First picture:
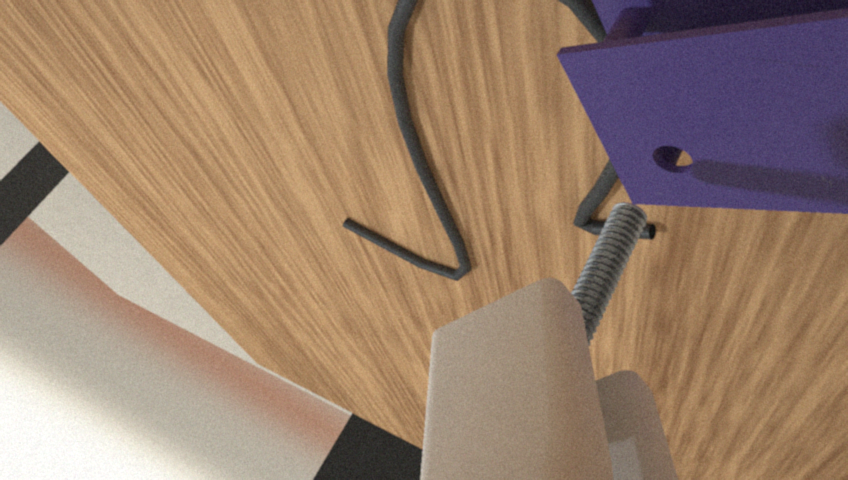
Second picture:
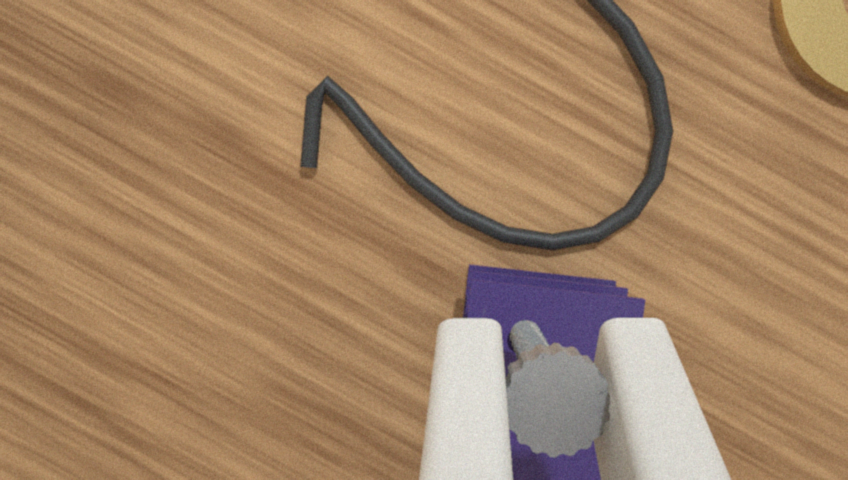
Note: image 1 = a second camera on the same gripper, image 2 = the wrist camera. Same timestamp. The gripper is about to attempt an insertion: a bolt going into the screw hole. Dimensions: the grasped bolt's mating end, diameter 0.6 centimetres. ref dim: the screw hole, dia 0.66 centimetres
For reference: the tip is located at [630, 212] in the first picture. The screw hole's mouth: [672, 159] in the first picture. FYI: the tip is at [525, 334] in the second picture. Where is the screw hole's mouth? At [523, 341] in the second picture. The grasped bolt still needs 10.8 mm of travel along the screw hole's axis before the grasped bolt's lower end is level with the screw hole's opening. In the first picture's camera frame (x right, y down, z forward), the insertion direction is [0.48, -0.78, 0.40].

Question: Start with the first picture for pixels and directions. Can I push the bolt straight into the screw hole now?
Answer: Not yet. Shift the bolt 2.4 mm to the right and 3.0 mm nearer to the camera. Then push it straight in.
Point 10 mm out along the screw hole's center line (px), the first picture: [651, 205]
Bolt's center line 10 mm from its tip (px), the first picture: [607, 261]
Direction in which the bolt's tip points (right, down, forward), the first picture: [0.48, -0.78, 0.40]
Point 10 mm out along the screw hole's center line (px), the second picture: [528, 353]
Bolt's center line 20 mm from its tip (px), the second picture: [537, 362]
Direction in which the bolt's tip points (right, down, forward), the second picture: [0.04, -0.09, 1.00]
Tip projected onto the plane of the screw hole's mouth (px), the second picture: [519, 323]
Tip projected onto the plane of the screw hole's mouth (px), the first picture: [653, 164]
